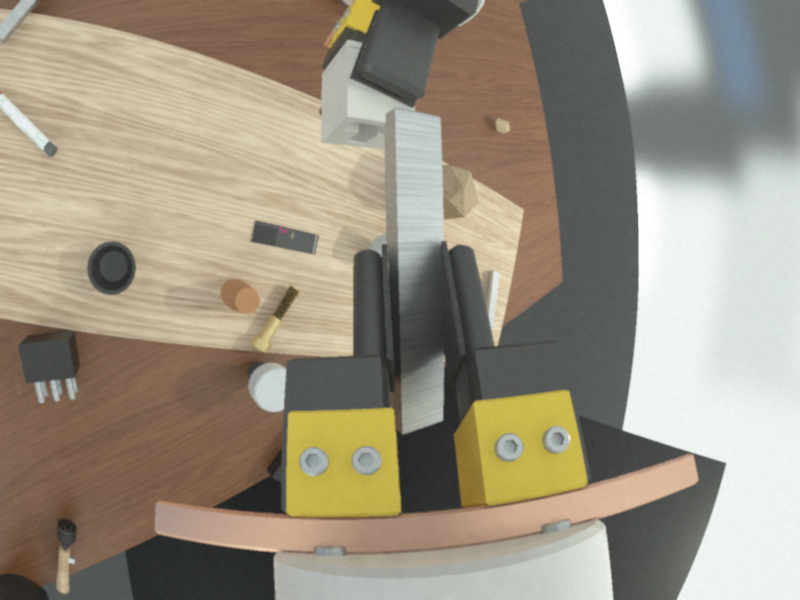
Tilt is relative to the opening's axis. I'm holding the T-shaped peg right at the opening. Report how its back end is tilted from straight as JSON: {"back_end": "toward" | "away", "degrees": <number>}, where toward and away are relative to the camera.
{"back_end": "away", "degrees": 5.8}
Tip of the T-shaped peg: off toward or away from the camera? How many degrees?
Toward, 5.8°
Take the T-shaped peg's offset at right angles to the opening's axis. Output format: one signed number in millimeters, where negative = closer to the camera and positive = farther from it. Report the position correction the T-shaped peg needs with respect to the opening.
16.2
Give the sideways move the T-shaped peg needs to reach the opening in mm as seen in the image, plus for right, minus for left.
-9.3 mm
